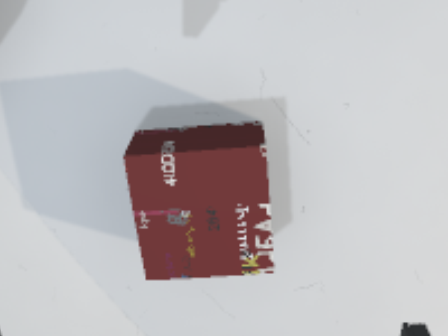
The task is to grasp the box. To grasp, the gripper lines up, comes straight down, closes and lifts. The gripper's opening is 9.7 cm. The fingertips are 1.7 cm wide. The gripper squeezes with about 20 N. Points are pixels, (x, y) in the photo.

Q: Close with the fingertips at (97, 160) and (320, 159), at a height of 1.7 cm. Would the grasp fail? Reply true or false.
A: false
